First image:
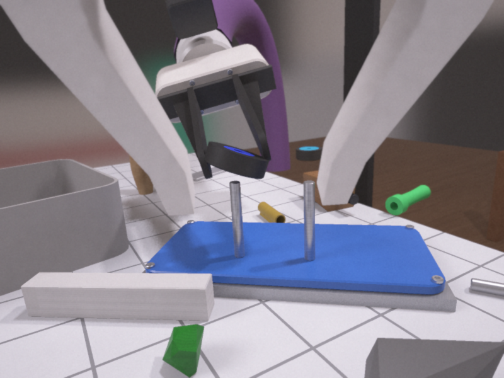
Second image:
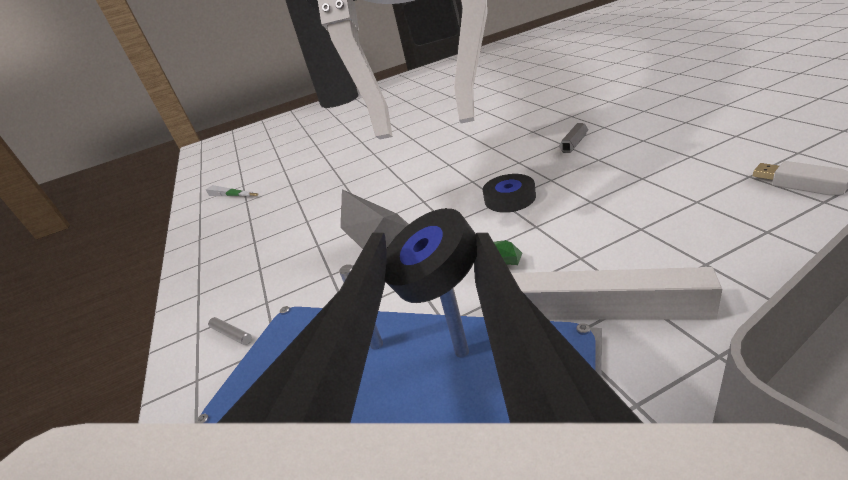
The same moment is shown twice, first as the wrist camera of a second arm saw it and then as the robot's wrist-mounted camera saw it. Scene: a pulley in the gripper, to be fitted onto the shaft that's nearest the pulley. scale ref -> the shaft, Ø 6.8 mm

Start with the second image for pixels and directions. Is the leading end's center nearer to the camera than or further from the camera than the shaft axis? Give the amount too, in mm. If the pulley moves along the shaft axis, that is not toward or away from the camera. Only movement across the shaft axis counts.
4.6 mm nearer
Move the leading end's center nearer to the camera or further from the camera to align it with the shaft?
Further
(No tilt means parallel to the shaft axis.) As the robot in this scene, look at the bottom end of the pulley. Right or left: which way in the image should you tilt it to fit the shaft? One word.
left
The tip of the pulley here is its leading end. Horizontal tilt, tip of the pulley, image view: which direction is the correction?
Left
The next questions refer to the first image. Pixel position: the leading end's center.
(233, 169)
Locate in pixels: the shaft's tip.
(234, 181)
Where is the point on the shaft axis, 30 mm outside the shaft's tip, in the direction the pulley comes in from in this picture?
(231, 132)
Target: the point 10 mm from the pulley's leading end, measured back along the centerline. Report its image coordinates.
(238, 153)
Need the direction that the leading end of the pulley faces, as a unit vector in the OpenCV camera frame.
[-0.30, 0.94, 0.18]
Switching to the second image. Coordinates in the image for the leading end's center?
(437, 264)
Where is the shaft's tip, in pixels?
(441, 270)
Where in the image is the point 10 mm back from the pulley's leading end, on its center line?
(423, 247)
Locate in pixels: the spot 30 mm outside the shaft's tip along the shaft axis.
(425, 208)
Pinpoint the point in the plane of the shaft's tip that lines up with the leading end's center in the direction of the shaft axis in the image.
(440, 277)
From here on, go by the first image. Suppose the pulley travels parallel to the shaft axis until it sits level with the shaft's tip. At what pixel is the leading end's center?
(234, 179)
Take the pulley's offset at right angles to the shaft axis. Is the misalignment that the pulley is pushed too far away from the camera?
Yes
